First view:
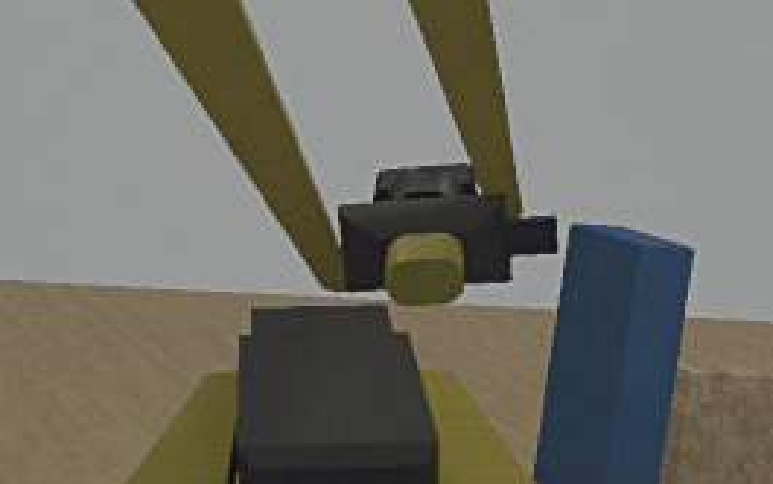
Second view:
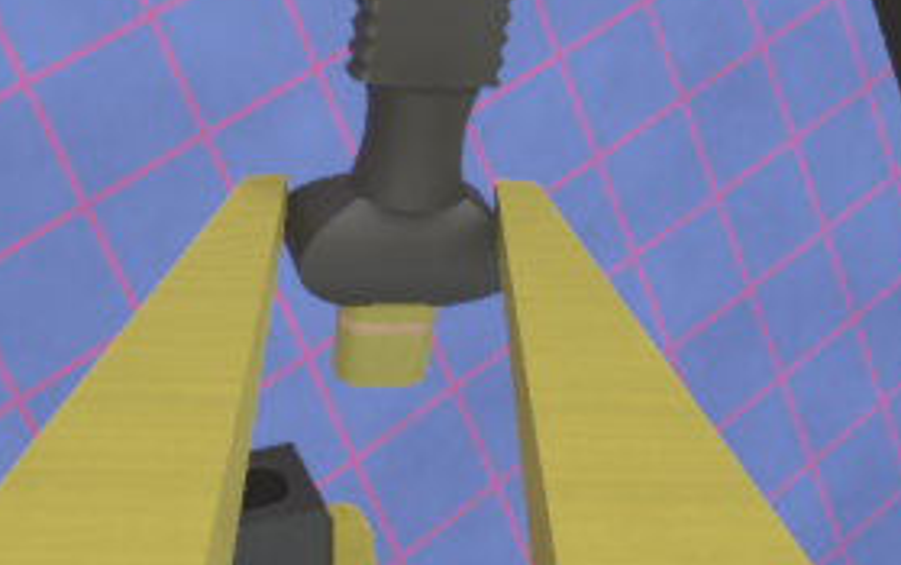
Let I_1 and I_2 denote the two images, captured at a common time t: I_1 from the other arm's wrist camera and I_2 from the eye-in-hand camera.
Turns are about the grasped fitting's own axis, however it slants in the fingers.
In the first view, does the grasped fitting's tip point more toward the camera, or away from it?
toward
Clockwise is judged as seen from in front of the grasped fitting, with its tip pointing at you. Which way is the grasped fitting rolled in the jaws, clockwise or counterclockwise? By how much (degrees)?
clockwise, 16°
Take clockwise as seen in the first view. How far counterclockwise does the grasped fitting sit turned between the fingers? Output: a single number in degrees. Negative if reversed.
-16
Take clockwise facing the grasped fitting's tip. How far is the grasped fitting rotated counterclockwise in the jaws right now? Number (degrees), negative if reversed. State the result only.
-16
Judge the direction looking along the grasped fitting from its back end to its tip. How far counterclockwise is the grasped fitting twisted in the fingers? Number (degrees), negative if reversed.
+16
